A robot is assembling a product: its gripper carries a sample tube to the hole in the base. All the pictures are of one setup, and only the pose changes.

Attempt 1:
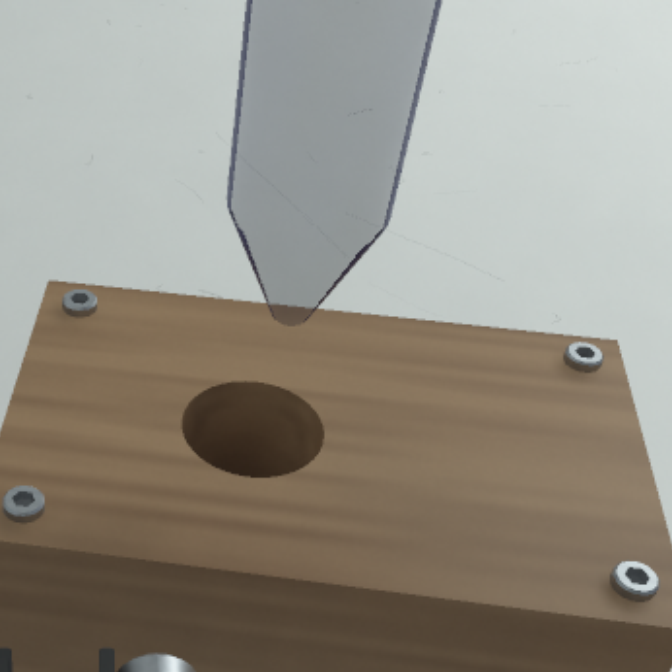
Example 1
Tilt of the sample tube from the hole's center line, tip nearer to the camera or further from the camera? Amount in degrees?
5 deg further

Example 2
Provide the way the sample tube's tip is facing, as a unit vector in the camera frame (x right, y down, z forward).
[0.01, 0.64, 0.76]

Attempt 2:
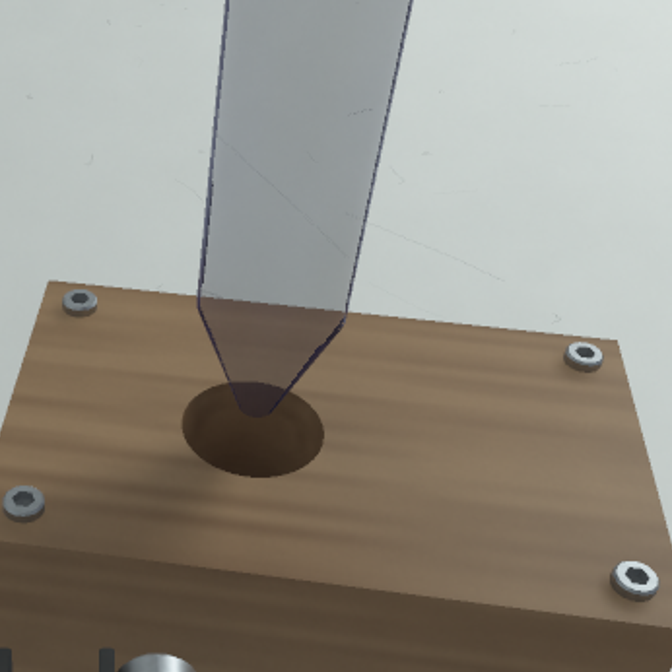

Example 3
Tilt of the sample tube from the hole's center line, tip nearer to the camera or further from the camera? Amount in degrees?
0 deg

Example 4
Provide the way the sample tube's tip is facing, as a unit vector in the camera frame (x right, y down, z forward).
[-0.01, 0.71, 0.71]

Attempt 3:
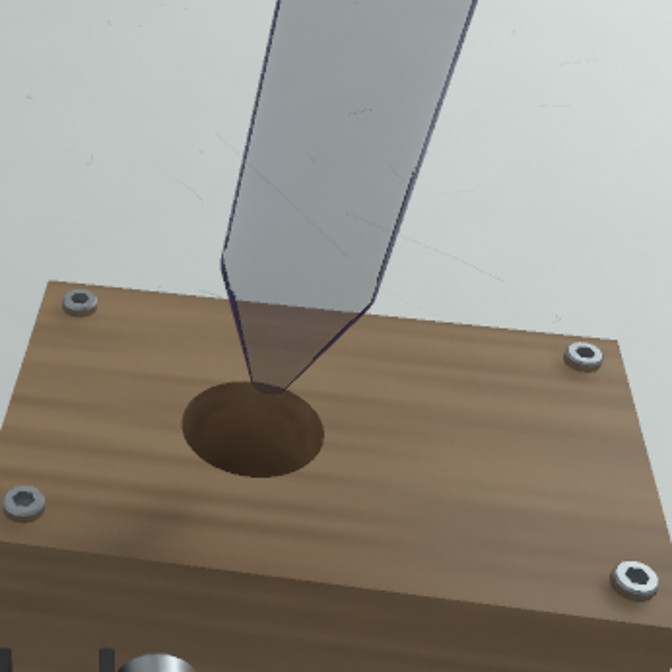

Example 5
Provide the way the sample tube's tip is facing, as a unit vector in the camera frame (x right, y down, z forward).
[-0.10, 0.70, 0.71]

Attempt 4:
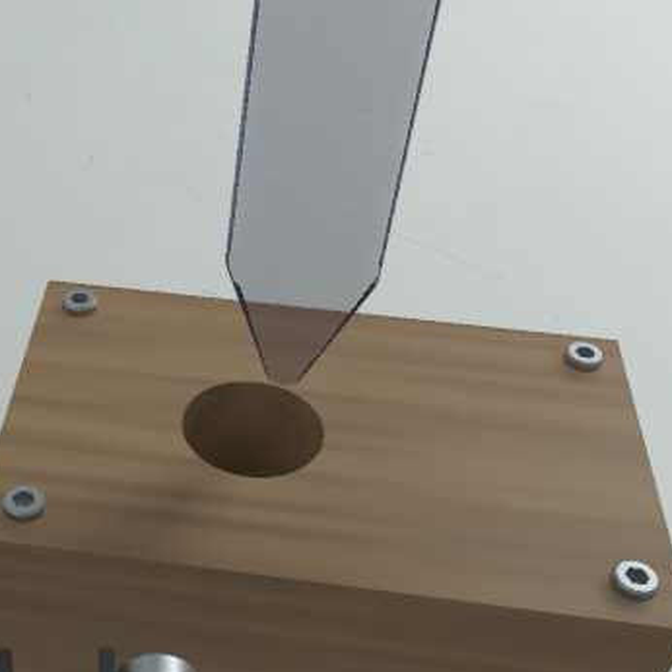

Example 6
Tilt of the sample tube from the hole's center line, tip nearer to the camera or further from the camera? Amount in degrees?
2 deg nearer

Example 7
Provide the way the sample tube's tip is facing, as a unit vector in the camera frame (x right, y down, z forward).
[-0.02, 0.73, 0.68]

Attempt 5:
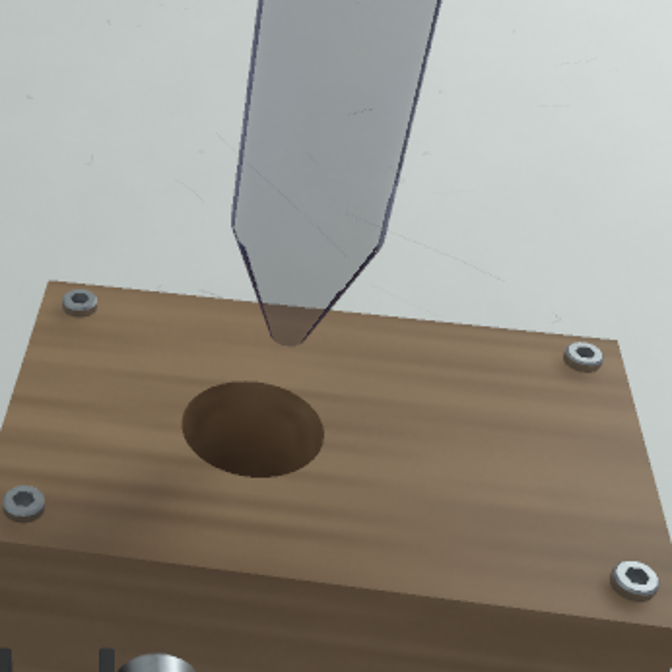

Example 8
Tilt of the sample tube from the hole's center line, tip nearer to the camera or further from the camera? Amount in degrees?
0 deg

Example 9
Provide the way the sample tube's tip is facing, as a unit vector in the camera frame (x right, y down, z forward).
[-0.02, 0.70, 0.71]

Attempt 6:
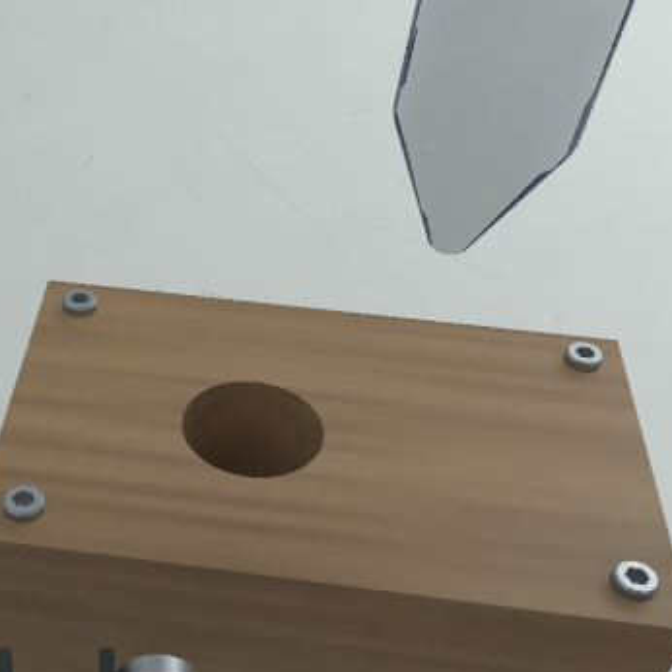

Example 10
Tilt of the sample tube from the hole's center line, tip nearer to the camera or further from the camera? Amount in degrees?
10 deg further

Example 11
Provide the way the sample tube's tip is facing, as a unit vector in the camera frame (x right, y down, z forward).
[0.03, 0.58, 0.82]

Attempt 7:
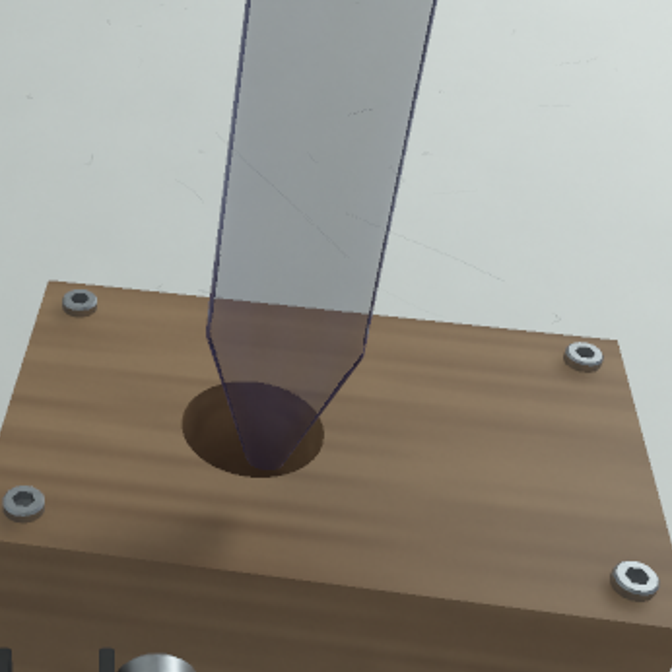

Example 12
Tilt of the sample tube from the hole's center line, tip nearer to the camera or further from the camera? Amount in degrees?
12 deg nearer

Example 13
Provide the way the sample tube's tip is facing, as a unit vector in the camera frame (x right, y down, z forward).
[-0.06, 0.84, 0.55]

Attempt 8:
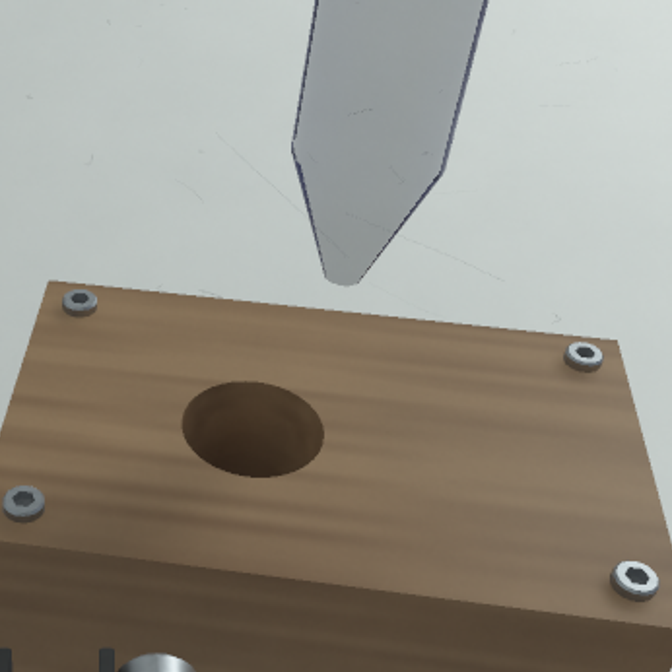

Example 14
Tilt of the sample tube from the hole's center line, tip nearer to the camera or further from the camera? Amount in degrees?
6 deg nearer

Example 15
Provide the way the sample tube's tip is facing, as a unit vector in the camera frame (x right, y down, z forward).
[-0.05, 0.77, 0.63]
